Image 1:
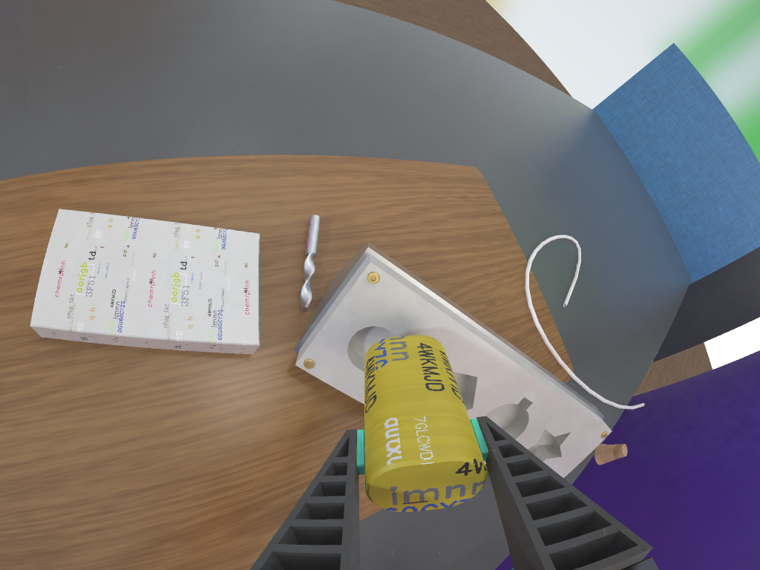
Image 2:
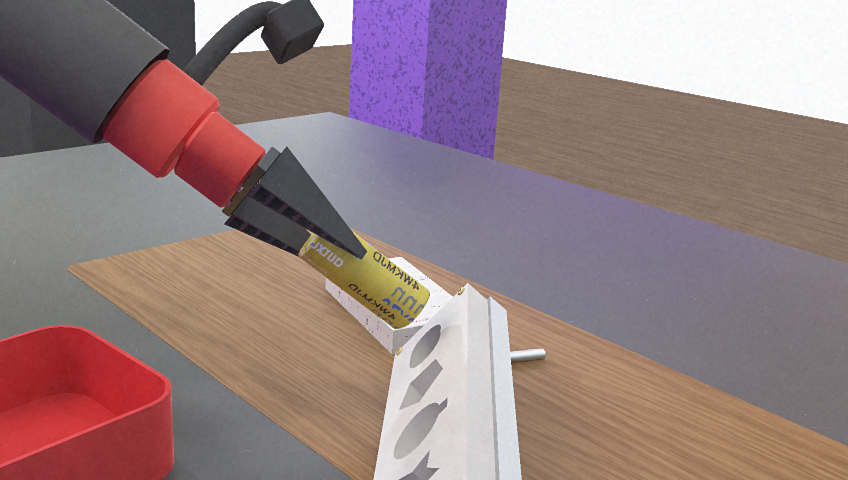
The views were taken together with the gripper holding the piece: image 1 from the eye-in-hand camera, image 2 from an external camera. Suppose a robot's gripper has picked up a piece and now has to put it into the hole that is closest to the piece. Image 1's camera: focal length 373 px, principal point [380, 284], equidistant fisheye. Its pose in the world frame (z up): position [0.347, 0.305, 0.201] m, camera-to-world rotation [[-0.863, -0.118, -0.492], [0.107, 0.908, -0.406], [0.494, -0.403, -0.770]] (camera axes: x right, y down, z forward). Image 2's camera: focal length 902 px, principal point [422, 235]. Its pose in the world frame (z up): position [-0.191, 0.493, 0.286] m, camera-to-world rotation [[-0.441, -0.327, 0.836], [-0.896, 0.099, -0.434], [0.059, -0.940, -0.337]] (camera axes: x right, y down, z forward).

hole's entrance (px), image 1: [382, 355]
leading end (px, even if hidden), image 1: [405, 360]
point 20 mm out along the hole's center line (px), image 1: [384, 375]
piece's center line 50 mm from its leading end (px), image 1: [418, 435]
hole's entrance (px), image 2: [425, 346]
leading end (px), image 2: [413, 310]
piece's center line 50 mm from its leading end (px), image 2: [347, 260]
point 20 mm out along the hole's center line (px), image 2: [400, 325]
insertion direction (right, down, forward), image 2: [0.74, 0.65, 0.19]
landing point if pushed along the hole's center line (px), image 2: [439, 333]
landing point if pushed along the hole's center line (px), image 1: [400, 339]
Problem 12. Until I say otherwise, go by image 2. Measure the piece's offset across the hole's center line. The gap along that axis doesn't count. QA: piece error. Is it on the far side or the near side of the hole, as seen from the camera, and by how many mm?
Near side, 7 mm
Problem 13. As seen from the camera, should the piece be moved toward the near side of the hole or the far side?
far
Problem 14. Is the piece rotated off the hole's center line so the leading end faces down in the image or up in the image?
up
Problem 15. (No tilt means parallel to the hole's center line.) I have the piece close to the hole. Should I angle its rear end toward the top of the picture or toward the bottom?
Top
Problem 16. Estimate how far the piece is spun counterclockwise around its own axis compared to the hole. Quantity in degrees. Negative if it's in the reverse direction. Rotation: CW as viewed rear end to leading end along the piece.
40.4
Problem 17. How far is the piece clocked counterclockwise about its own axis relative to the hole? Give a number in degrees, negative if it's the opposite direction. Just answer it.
40.4
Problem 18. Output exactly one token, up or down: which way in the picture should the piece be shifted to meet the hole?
down
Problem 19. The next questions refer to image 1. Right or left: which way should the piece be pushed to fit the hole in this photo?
It should be pushed to the left.
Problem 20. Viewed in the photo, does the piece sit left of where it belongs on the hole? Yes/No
No
